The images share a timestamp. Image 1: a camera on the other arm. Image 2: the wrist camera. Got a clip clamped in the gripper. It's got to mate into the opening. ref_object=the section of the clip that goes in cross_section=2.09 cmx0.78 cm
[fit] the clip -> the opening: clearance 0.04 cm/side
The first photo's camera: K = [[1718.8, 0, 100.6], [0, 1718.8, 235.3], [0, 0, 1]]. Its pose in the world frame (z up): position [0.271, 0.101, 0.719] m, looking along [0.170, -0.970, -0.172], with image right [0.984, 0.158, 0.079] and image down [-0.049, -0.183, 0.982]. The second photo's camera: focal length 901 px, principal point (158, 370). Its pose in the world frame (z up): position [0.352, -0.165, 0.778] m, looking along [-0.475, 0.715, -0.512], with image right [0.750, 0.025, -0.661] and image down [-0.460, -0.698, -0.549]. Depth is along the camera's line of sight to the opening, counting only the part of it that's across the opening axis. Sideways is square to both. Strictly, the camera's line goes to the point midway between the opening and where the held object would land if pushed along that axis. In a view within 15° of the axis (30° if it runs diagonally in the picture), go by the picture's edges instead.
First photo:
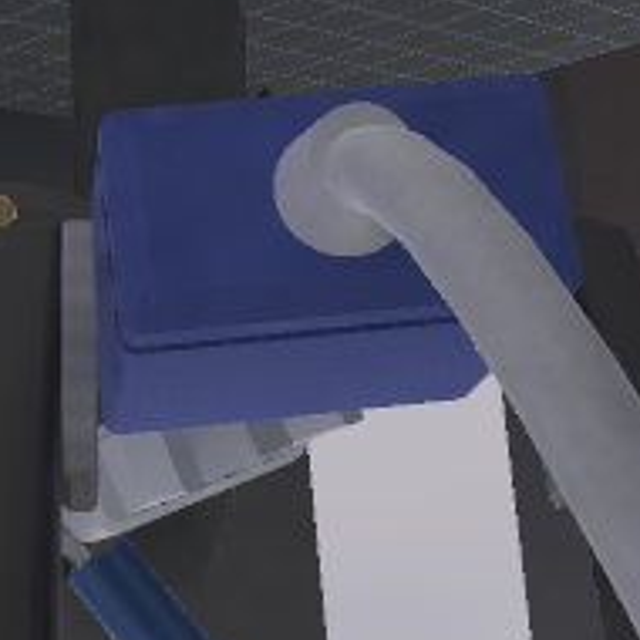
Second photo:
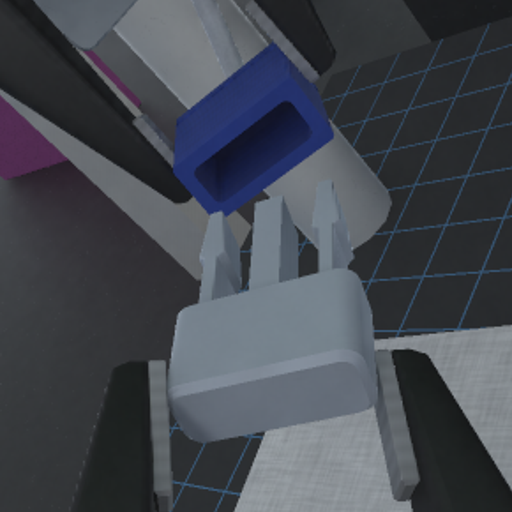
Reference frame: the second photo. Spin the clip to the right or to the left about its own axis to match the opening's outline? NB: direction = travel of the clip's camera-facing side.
Left
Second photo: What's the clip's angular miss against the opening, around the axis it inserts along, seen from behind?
17 degrees clockwise
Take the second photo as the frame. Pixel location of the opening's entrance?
(252, 153)
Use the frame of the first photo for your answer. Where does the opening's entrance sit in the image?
(276, 325)
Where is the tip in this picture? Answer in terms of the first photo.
(260, 415)
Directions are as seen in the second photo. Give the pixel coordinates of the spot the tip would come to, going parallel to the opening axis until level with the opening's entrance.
(264, 144)
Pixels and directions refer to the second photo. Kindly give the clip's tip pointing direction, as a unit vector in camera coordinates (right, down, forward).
[0.12, -0.70, 0.70]
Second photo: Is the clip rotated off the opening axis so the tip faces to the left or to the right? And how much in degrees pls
Right, 7°
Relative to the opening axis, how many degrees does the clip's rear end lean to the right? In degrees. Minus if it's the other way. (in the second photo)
-7
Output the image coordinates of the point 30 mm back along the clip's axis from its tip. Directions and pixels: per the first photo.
(172, 455)
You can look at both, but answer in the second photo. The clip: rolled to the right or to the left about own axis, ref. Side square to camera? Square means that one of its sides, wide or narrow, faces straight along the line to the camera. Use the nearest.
Left
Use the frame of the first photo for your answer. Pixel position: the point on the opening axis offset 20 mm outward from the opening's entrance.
(245, 389)
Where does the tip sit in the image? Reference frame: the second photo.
(277, 217)
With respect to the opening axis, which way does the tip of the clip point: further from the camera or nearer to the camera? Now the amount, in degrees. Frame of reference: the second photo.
Nearer, 10°
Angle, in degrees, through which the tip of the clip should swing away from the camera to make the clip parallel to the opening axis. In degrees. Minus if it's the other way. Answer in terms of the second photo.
10
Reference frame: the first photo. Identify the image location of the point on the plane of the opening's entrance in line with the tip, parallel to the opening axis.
(313, 321)
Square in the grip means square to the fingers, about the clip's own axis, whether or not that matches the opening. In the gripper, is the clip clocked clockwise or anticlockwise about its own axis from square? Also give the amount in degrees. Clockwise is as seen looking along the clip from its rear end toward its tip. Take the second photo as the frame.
Anticlockwise, 22°
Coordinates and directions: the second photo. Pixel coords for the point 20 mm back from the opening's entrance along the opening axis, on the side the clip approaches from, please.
(258, 197)
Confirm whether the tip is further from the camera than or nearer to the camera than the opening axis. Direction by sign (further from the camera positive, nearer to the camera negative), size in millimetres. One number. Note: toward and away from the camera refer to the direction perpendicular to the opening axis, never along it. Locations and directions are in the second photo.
-1.3
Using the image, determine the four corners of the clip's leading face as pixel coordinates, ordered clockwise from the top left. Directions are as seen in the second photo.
(209, 214), (331, 178), (346, 221), (228, 253)
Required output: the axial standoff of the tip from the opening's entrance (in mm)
31.7 mm
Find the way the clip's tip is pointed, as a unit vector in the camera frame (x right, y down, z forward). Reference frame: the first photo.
[0.23, -0.24, -0.94]
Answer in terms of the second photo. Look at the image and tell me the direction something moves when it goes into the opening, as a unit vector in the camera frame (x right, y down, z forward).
[0.04, -0.56, 0.83]
